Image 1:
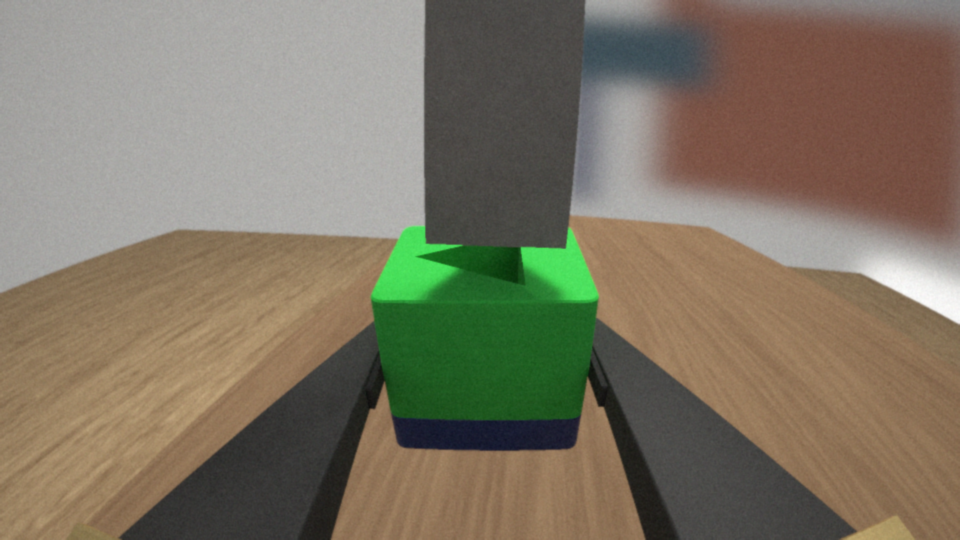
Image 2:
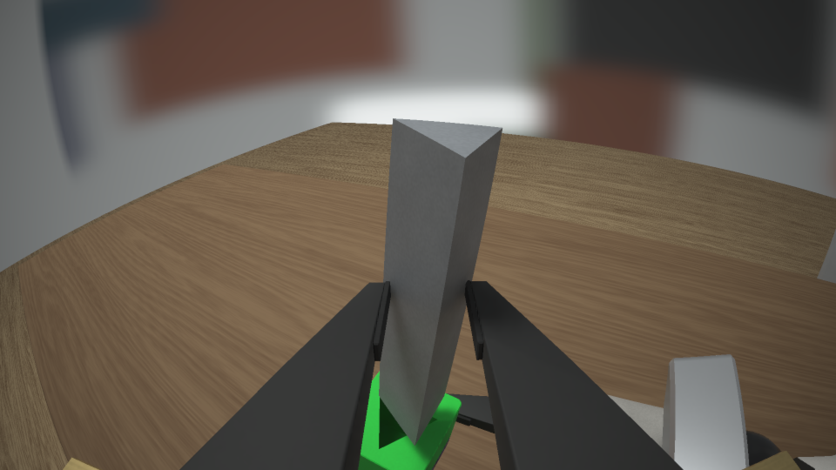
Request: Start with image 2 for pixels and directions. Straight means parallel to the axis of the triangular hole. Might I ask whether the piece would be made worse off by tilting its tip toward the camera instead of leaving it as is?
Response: Yes

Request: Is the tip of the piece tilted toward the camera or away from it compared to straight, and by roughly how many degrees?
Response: Toward the camera, 3°

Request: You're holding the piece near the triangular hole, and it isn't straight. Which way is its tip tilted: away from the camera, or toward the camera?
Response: toward

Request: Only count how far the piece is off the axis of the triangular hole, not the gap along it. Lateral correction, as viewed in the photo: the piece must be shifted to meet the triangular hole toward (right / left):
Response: Left

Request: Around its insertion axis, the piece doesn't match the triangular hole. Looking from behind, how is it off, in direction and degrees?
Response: Counter-clockwise by 31°
